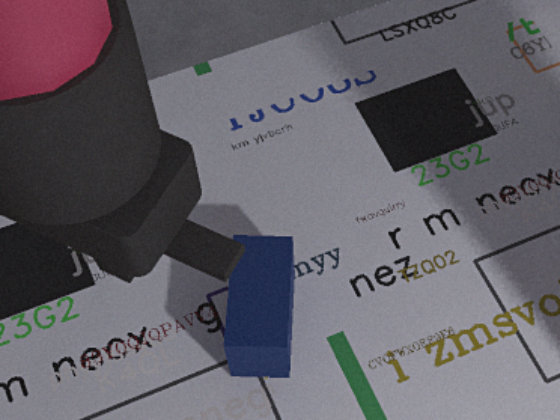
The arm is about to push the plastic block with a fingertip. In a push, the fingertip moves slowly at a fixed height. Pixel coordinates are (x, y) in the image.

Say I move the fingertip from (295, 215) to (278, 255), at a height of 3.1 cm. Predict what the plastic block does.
It slides along with almost no turn.
